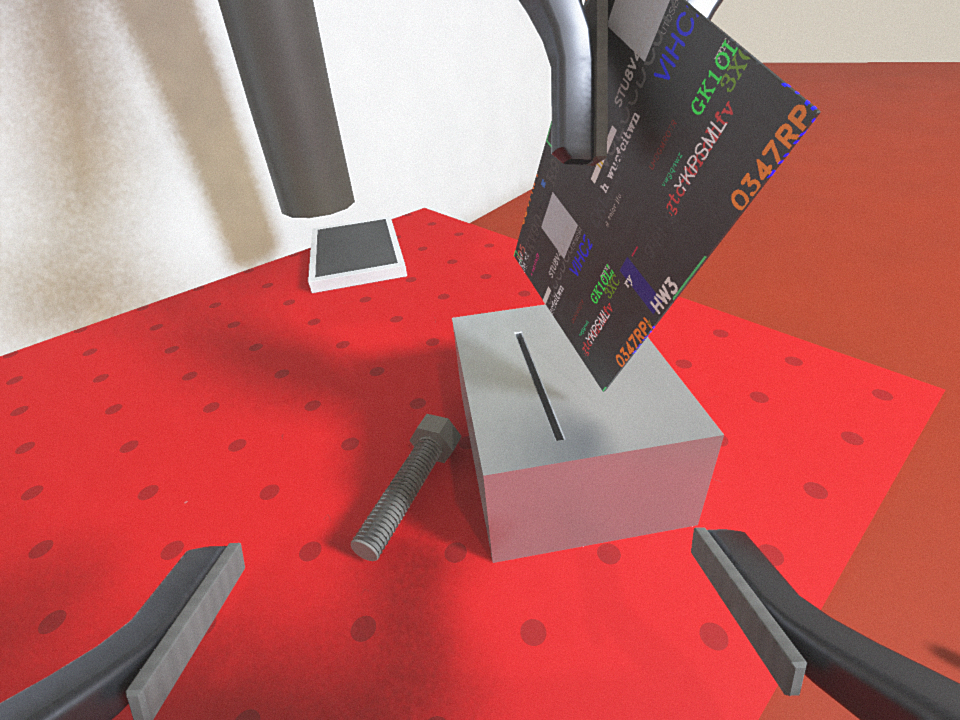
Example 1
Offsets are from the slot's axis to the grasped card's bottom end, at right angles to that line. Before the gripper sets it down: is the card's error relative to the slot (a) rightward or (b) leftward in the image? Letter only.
a
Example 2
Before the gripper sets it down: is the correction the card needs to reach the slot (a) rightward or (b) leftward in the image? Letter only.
b
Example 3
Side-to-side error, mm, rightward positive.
6 mm
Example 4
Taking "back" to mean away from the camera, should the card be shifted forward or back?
forward
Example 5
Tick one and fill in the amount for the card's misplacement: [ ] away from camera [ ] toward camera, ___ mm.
Away from camera, 6 mm
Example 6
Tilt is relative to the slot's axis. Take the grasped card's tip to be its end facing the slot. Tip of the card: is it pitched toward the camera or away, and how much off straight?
Away, 22°
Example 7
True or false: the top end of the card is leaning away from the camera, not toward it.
False
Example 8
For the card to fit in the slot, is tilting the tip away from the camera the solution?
No
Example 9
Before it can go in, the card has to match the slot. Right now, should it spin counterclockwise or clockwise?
clockwise
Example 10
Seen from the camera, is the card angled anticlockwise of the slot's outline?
Yes
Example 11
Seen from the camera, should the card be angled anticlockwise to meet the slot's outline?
No
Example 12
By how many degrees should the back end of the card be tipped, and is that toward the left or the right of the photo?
14°, toward the left.
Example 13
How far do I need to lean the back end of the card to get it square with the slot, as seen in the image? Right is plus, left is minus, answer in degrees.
-14°
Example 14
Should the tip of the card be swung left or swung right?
It should be swung right.
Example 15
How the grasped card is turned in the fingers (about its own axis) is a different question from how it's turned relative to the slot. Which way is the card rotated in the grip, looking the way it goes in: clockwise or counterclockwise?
counterclockwise
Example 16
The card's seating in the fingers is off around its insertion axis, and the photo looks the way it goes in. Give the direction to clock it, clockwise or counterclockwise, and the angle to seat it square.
clockwise, 19°
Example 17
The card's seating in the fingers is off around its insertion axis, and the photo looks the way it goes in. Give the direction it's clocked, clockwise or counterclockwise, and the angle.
counterclockwise, 19°
